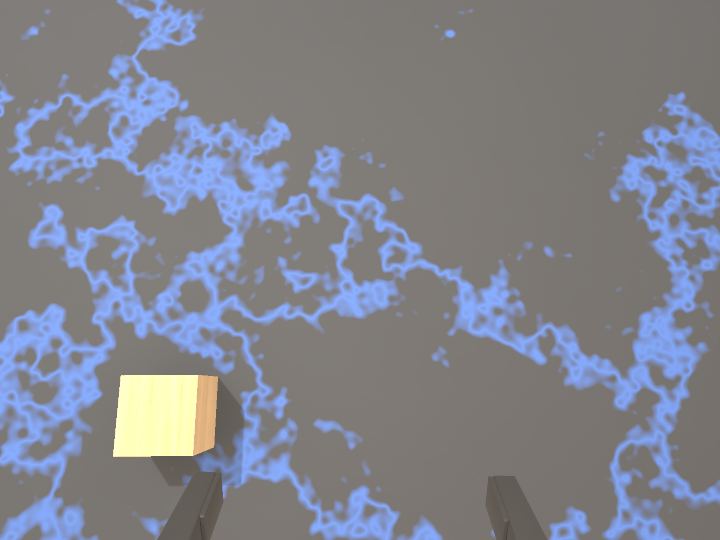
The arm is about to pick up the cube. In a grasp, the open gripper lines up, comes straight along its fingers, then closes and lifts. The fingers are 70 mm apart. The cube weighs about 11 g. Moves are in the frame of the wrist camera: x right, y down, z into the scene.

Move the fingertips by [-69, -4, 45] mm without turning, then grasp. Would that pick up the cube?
Yes
